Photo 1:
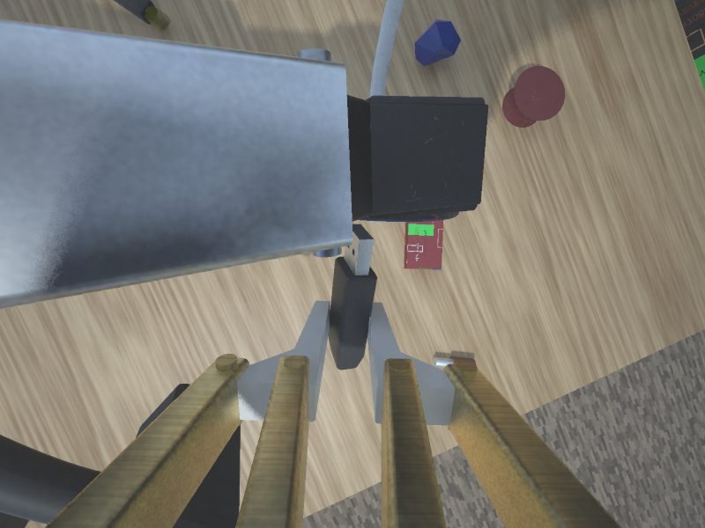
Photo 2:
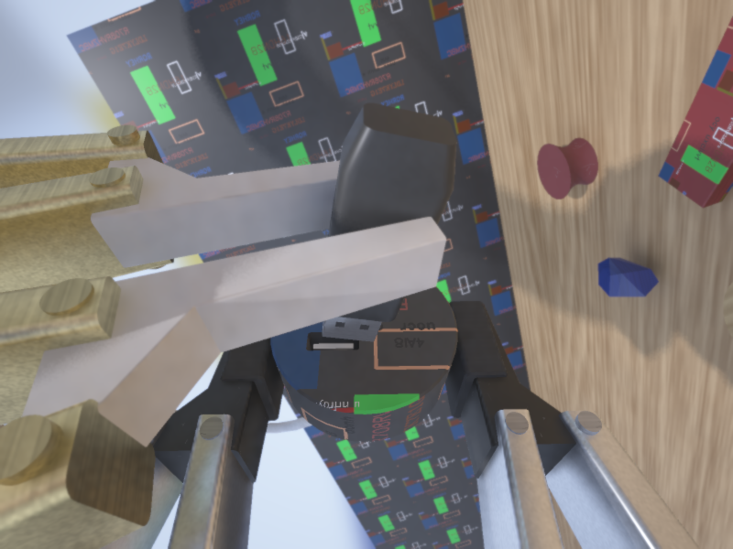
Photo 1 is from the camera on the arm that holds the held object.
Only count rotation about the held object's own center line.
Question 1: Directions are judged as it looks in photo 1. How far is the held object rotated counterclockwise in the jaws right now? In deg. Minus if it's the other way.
17

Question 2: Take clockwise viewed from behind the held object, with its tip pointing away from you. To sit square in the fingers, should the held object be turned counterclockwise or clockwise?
counterclockwise
